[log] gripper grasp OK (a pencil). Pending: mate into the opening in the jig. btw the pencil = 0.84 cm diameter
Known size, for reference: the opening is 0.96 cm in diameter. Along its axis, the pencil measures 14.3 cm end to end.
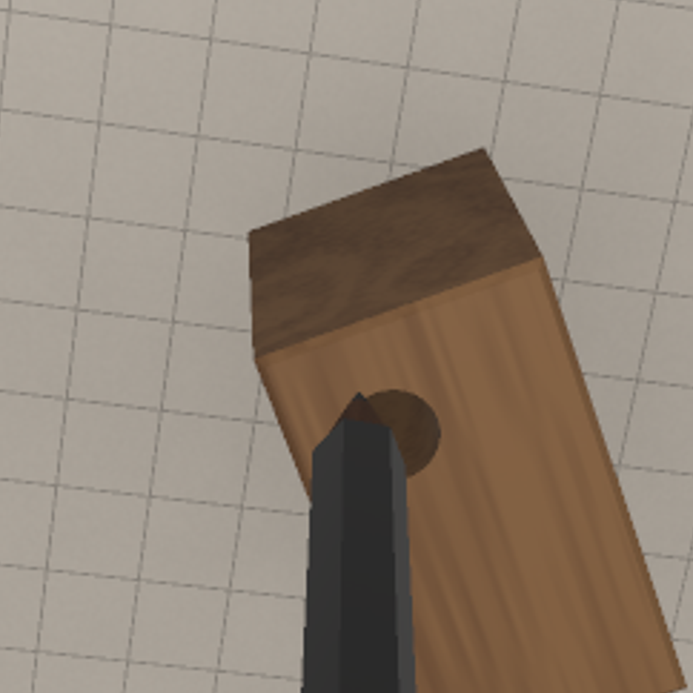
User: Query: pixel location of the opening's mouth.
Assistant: (391, 435)
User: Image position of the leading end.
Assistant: (359, 396)
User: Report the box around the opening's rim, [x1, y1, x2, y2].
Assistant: [343, 389, 440, 480]
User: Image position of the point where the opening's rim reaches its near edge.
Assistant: (383, 390)
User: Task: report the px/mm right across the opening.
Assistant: 10.2
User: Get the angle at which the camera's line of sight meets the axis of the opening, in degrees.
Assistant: 22.4°
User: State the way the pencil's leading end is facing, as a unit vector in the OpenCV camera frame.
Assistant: [0.00, -0.39, 0.92]
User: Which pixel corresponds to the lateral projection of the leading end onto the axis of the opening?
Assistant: (394, 449)
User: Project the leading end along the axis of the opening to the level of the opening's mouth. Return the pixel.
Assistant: (356, 384)
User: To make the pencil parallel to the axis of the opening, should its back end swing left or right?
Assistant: Right
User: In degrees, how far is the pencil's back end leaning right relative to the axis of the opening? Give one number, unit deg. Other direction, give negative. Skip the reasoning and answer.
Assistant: -4.5
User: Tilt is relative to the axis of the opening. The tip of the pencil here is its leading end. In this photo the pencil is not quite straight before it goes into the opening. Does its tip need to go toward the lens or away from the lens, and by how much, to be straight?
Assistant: Away from the lens, 3.5°
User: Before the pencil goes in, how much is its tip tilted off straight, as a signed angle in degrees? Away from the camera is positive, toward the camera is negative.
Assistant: -3.5°
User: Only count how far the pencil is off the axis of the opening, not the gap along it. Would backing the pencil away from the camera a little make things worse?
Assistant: No
